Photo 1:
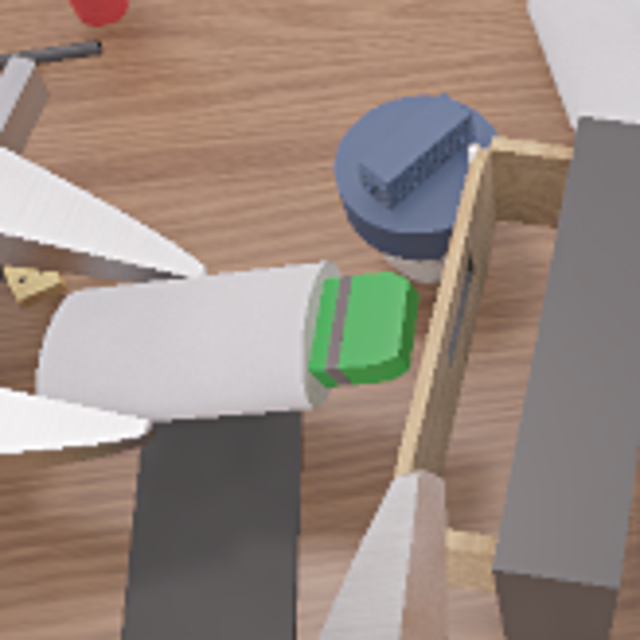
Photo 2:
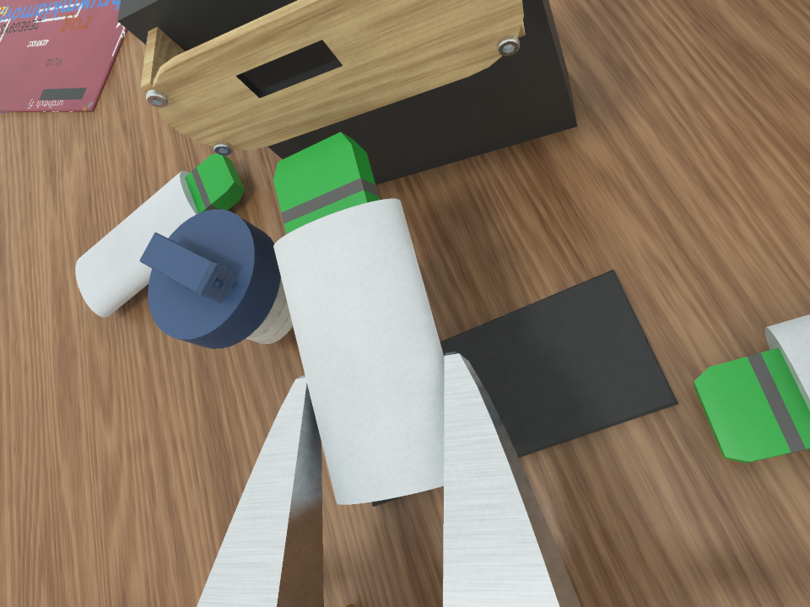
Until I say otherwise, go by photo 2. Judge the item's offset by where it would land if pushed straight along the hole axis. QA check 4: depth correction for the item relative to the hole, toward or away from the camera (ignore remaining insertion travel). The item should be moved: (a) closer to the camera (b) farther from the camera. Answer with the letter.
a

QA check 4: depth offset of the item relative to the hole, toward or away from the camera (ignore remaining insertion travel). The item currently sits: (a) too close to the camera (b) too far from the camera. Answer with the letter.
b

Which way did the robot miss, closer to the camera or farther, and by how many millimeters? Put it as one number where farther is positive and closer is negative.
+14 mm

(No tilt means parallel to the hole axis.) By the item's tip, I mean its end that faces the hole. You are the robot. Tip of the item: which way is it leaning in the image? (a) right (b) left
b

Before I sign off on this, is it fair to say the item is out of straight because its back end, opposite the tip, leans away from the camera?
Yes

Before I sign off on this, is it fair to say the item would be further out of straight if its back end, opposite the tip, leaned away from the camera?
Yes

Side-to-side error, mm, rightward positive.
6 mm

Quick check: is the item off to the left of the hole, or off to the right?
It's off to the right.

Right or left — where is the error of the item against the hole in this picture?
Right
